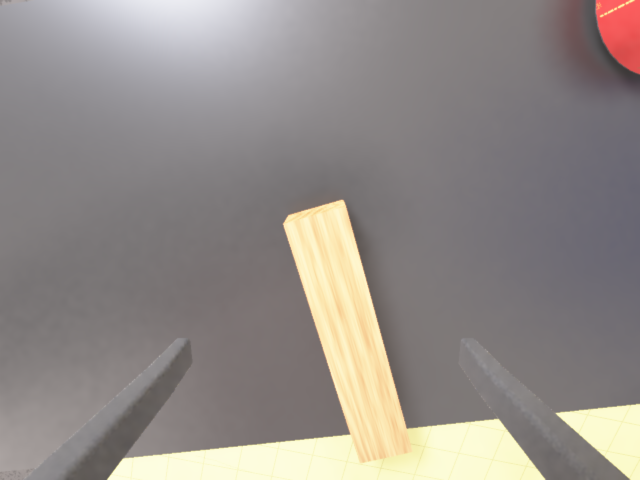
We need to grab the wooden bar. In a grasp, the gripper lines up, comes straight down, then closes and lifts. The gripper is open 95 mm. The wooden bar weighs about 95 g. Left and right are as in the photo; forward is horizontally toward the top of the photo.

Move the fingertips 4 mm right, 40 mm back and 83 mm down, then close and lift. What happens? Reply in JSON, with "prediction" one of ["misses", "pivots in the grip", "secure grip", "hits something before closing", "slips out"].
{"prediction": "secure grip"}

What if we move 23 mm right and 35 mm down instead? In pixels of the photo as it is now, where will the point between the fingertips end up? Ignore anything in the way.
[375, 308]

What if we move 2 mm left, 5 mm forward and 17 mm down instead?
[319, 316]

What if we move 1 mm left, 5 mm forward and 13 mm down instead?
[322, 322]

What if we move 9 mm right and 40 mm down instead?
[344, 304]

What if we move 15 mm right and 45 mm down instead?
[356, 299]

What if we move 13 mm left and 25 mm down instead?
[294, 319]

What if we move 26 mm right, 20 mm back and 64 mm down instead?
[372, 319]

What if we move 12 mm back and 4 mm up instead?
[324, 388]
